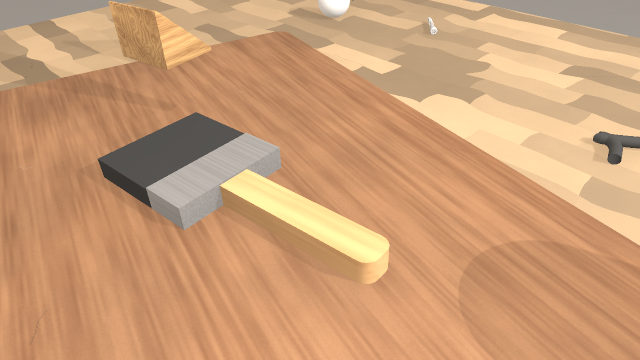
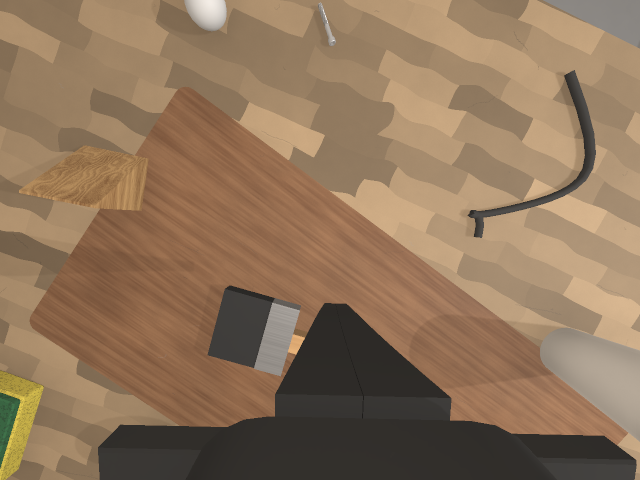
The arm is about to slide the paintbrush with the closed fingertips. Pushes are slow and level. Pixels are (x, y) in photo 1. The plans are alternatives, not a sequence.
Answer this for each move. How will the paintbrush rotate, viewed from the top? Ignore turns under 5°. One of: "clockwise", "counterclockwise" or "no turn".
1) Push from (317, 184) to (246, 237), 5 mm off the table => clockwise
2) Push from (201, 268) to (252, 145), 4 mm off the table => counterclockwise
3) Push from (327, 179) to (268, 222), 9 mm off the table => clockwise
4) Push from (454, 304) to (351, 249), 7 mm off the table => no turn
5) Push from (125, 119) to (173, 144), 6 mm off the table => no turn
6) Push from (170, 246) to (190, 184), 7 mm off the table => clockwise
